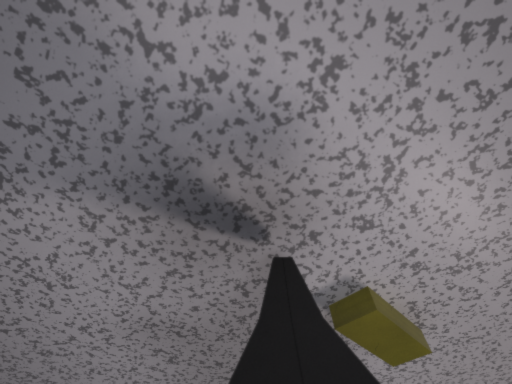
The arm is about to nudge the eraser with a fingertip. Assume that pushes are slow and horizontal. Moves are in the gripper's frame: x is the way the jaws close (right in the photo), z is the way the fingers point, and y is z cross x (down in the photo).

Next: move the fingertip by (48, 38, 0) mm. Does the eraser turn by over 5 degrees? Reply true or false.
true

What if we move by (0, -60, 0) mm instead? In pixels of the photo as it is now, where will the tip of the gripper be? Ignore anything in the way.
(291, 106)

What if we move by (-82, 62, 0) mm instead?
(116, 346)

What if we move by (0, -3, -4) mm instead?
(283, 265)
